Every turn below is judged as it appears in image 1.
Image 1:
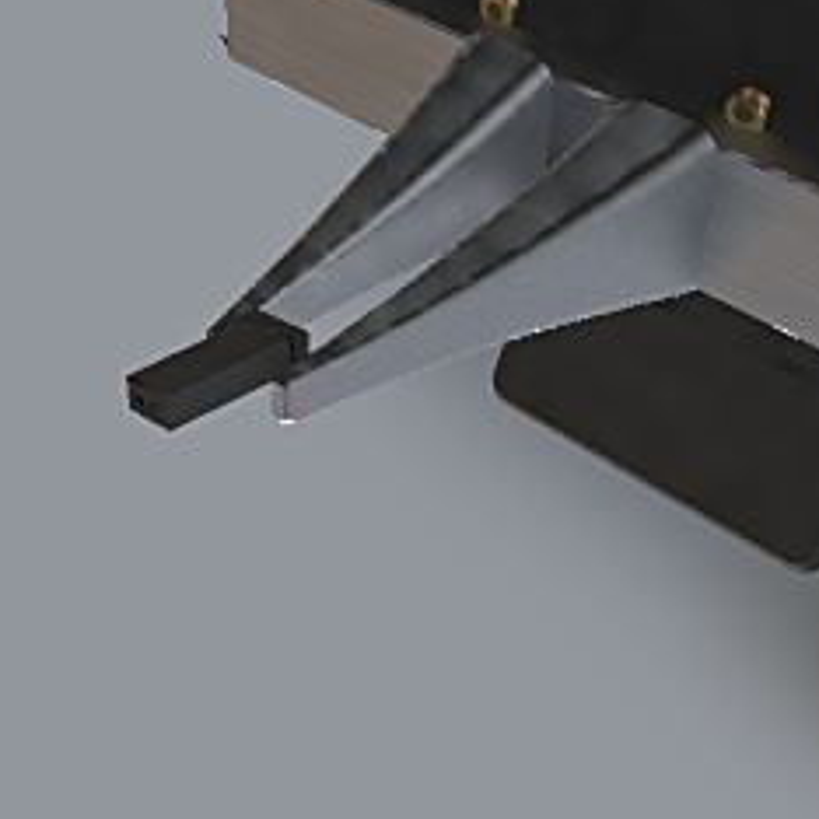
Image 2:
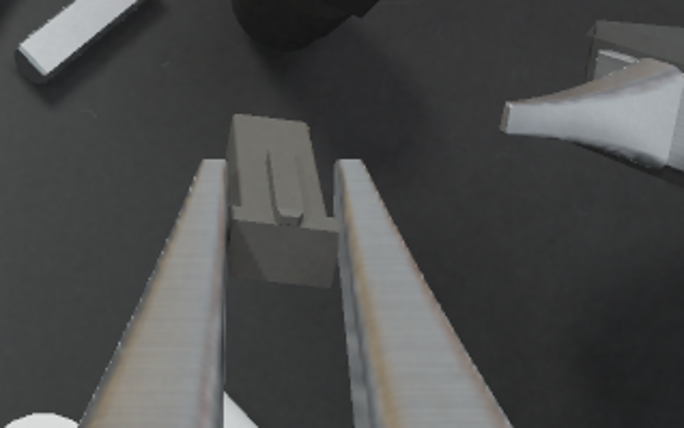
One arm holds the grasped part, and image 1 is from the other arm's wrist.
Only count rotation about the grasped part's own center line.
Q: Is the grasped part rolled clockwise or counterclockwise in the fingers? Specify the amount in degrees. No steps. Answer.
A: Counterclockwise, 10°
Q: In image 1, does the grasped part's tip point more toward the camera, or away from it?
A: Toward
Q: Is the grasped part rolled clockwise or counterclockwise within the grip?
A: Counterclockwise
